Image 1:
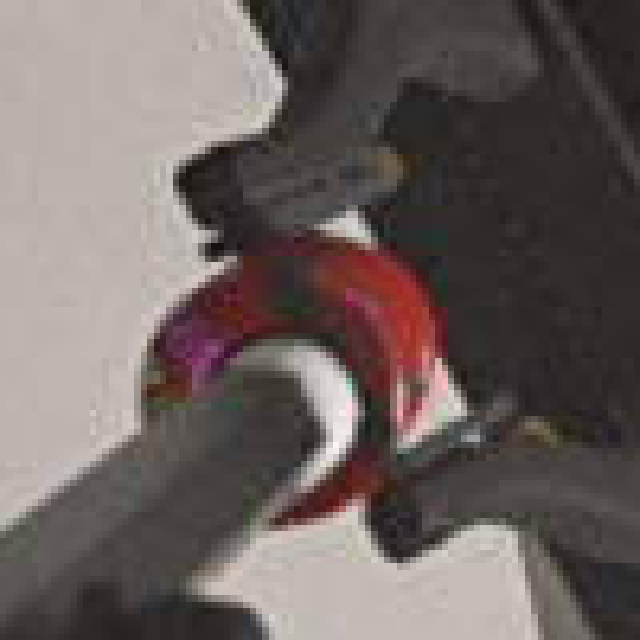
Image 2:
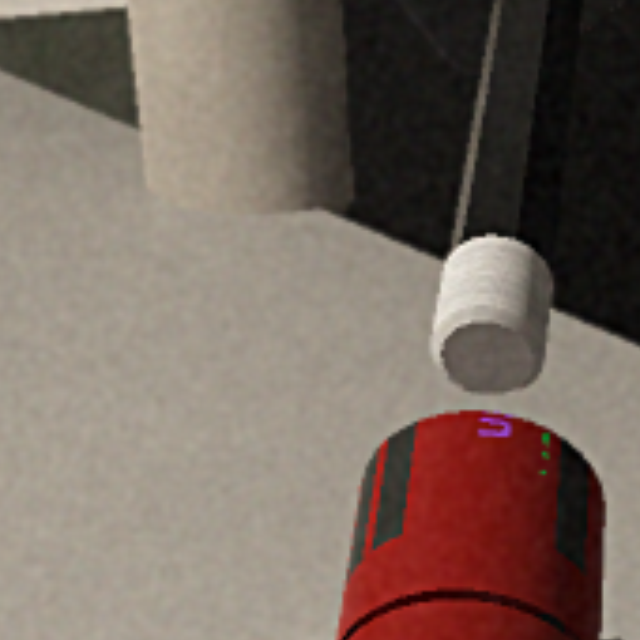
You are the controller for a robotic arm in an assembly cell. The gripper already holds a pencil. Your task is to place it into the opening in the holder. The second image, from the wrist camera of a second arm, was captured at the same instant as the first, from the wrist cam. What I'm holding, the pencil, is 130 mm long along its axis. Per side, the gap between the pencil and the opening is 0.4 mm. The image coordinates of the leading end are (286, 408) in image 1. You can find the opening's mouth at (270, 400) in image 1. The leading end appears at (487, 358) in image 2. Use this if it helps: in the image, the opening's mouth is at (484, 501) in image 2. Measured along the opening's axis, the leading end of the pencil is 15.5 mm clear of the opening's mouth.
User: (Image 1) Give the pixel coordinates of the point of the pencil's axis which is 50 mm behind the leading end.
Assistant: (162, 518)
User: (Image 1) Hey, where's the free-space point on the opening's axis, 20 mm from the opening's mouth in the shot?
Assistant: (234, 439)
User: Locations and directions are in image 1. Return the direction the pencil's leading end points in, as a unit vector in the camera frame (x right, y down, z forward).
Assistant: [-0.04, -0.19, 0.98]
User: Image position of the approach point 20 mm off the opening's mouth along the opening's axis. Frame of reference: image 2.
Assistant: (498, 359)
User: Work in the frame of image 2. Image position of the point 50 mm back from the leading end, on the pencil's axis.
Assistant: (527, 77)
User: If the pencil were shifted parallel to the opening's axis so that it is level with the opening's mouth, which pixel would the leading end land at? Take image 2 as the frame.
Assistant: (475, 470)
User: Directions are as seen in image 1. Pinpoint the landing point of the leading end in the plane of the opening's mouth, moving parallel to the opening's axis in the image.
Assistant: (310, 380)
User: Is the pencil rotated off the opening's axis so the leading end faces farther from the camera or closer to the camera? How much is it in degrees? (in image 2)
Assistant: closer, 1°
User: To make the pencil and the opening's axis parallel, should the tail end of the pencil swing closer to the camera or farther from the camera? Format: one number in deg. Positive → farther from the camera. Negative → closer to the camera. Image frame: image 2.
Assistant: -1
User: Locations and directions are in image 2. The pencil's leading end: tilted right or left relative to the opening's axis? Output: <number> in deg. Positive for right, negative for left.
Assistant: -1
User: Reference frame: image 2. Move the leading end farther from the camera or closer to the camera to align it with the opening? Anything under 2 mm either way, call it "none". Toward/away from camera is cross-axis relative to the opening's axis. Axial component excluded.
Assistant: farther
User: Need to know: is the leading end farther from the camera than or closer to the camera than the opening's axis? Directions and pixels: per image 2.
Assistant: closer
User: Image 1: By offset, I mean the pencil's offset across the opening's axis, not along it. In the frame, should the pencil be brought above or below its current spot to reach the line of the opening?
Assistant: Below
